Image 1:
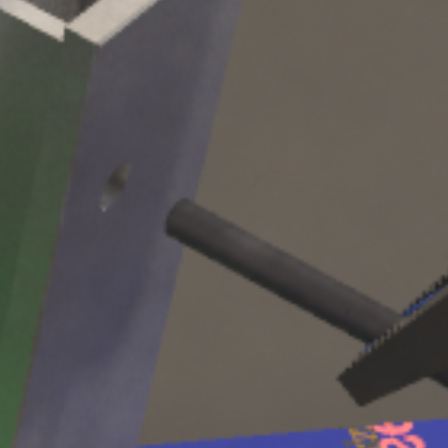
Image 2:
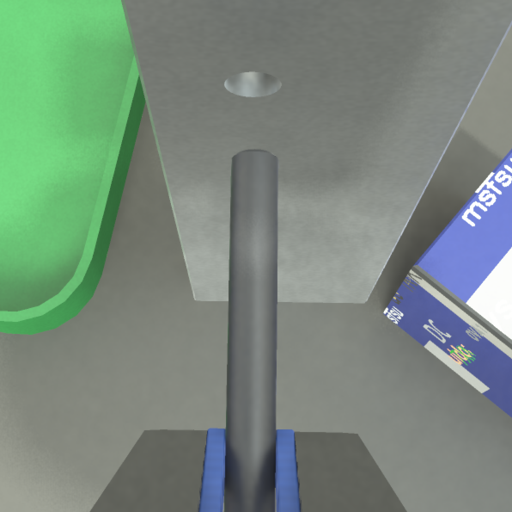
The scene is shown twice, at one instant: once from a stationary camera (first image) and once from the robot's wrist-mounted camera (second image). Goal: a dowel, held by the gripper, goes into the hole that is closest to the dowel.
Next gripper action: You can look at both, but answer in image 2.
It's lined up and straight, so push it straight in.
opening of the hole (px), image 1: (115, 186)
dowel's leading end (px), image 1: (174, 215)
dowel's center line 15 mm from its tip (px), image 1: (290, 278)
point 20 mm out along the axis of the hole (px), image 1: (268, 269)
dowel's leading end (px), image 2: (254, 156)
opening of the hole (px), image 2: (252, 84)
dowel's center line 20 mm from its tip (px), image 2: (251, 359)
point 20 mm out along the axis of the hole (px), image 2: (249, 280)
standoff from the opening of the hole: 7.6 mm
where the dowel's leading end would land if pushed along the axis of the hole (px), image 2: (255, 84)
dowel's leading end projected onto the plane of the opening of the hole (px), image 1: (116, 184)
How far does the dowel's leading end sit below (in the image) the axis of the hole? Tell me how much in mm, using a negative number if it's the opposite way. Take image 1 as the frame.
-0.3
